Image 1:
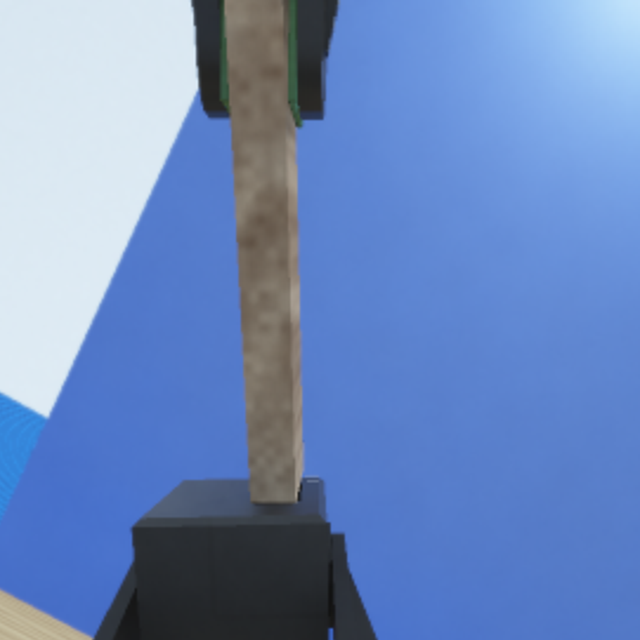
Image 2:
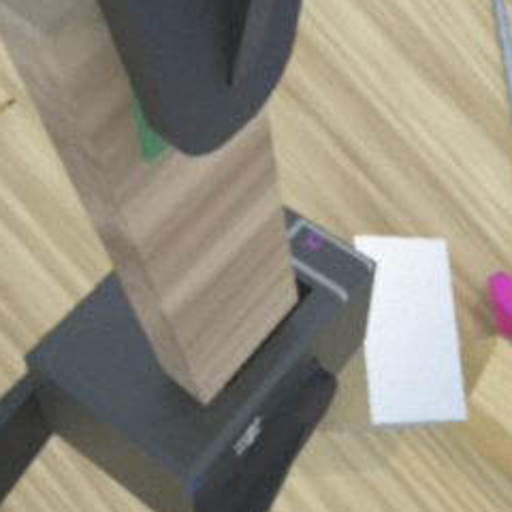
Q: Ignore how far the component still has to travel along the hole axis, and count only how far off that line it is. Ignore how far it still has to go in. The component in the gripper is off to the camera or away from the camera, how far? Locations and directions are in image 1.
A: To the camera, 4.1 mm.
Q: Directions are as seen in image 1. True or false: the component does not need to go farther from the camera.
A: False
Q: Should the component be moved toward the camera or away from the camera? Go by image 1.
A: away from the camera
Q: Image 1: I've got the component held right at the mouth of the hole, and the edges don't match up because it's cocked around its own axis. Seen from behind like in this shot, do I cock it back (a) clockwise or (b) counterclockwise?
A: b
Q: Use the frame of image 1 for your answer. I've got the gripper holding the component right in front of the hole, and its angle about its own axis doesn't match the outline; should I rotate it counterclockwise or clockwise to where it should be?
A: Rotate it 3° counterclockwise.
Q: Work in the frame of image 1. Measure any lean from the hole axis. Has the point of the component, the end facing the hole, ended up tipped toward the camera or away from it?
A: Away from it
